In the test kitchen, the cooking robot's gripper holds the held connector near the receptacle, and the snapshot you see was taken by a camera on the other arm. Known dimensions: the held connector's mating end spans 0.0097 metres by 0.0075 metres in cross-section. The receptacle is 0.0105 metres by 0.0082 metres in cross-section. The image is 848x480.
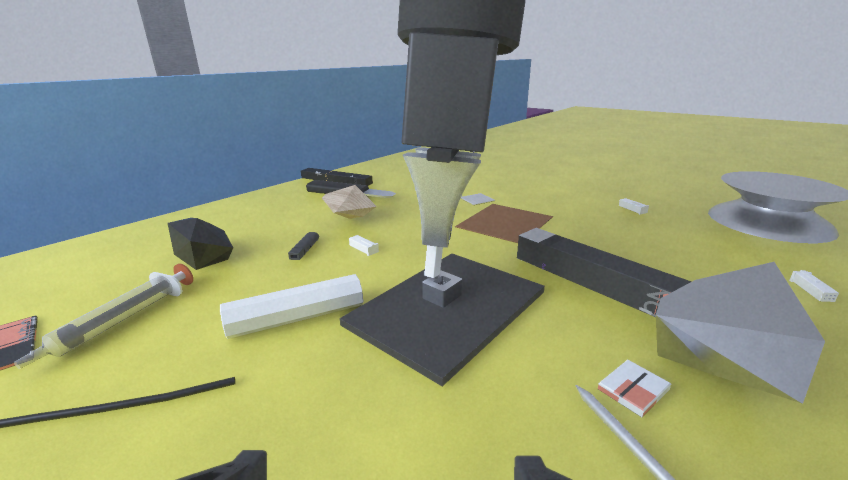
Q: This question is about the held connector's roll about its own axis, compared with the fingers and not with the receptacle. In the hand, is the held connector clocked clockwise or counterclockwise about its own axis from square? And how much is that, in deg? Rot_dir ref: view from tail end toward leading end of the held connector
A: Unclear from this view: somewhere between 48° clockwise and 16° clockwise. I'd look again from closer, or from another side.

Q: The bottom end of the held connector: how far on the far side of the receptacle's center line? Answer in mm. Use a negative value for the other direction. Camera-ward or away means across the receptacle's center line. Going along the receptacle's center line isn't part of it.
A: 6

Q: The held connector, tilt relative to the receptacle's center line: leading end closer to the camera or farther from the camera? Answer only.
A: Closer

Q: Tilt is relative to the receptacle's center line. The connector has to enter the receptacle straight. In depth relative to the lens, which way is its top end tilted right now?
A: Away from the lens

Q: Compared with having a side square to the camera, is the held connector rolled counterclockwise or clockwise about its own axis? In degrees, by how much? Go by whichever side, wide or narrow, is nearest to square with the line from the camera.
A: Hard to tell from this view: somewhere between 39° clockwise and 7° clockwise. A closer look or another angle would help.

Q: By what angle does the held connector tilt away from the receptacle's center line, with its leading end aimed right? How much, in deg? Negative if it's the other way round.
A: -6

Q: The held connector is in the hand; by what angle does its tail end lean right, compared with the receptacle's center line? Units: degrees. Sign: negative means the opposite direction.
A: 6

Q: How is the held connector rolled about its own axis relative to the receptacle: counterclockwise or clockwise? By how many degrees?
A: Can't tell exactly from this view: probably between 15° clockwise and 18° counterclockwise. A closer look or another angle would help.

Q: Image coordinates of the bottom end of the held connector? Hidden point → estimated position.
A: x=432, y=274

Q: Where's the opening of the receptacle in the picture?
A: x=442, y=280

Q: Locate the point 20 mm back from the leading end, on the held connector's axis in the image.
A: x=435, y=247

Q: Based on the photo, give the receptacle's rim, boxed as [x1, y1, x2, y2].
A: [432, 275, 451, 285]

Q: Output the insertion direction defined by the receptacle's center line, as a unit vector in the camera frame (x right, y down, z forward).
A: [0.01, 0.91, 0.42]

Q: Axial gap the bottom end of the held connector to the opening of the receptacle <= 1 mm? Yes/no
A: Yes

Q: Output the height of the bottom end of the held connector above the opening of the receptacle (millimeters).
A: 1 mm

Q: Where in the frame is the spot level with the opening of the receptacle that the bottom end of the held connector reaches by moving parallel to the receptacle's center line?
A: x=432, y=276

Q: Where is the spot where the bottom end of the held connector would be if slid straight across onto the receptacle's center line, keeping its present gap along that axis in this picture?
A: x=442, y=279

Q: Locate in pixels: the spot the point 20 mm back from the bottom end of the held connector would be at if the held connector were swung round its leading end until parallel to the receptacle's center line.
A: x=432, y=248

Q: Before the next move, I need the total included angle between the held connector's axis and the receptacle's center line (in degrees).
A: 10°
